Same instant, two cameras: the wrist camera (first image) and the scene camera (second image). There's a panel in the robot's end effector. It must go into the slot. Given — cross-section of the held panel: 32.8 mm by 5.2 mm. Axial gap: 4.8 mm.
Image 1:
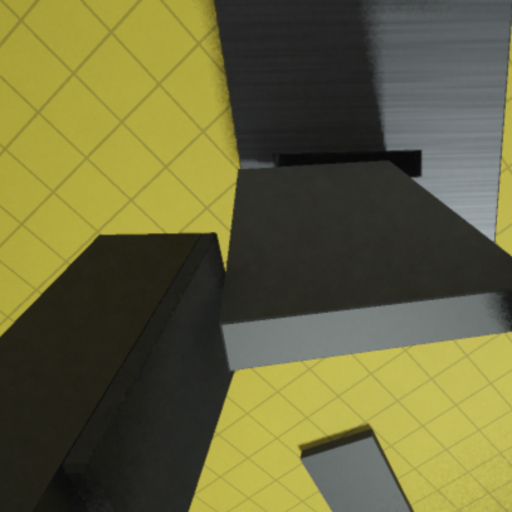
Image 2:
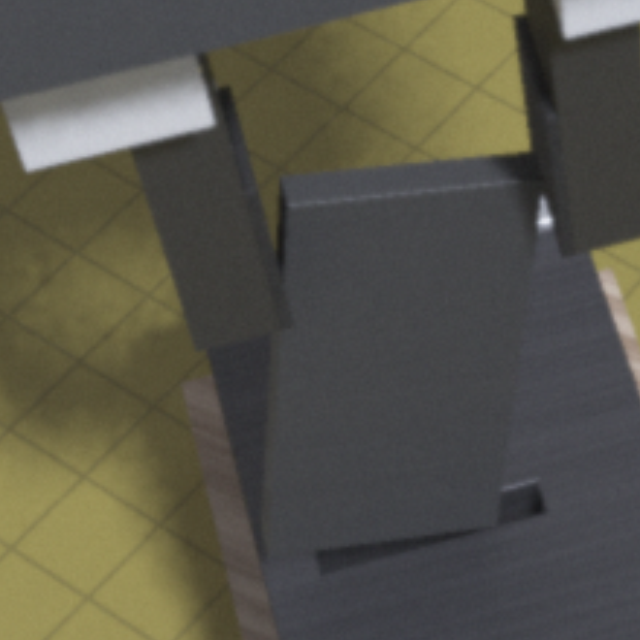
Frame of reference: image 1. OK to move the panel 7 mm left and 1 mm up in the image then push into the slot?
Not yet. That move goes the wrong way. Swing the panel's back end 12.0° left, pivoting on its tip. Move the panel 7 mm right and 1 mm up in the image. Then push it straight in.
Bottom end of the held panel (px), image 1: (316, 176)
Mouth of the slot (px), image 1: (348, 165)
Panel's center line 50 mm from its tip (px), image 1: (357, 253)
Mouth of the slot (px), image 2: (429, 527)
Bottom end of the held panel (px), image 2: (379, 527)
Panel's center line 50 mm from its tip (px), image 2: (402, 290)
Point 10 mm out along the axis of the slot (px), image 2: (419, 486)
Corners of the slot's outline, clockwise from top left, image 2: (311, 542), (536, 480), (546, 511), (320, 574)
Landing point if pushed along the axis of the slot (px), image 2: (384, 546)
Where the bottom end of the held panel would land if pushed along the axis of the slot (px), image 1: (318, 171)
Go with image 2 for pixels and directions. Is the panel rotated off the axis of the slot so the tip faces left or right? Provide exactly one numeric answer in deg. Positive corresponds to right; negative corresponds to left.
-12.0
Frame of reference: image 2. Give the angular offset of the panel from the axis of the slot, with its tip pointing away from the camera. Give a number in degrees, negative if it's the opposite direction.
-1.1
